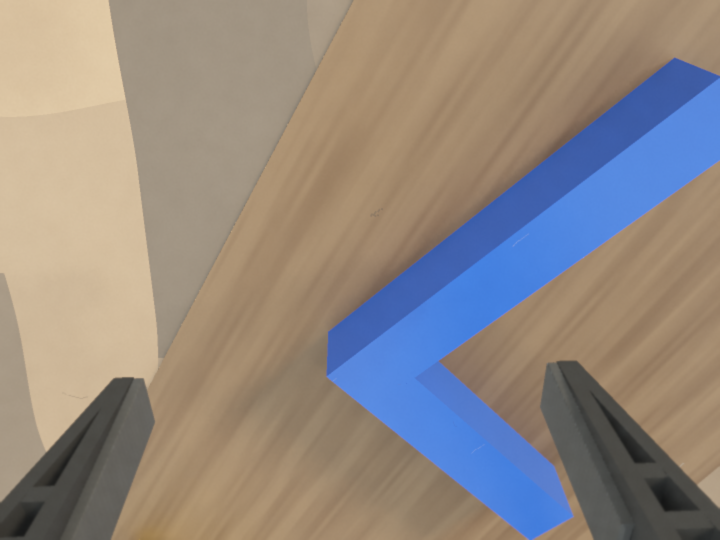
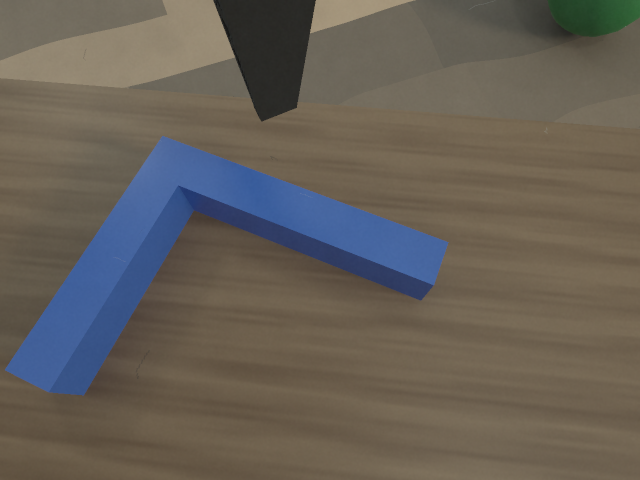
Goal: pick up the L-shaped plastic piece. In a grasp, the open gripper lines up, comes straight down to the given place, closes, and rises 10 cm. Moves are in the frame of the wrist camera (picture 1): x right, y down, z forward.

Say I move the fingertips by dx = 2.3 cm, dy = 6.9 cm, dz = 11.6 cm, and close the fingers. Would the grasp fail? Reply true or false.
true

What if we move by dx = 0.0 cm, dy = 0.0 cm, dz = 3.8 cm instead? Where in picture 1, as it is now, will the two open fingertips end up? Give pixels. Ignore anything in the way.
(200, 368) and (498, 357)

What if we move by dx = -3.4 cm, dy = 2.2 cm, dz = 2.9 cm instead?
(51, 466) and (369, 454)

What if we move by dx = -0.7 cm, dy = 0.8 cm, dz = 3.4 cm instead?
(169, 401) and (475, 389)

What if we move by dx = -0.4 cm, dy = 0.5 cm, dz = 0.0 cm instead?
(128, 426) and (521, 411)

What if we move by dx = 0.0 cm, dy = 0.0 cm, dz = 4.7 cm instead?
(209, 362) and (491, 352)

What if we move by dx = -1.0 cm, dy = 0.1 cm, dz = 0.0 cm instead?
(97, 403) and (489, 388)

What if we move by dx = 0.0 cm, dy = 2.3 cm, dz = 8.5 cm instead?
(237, 413) and (467, 404)

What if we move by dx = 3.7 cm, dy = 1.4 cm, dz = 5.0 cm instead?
(345, 410) and (621, 400)
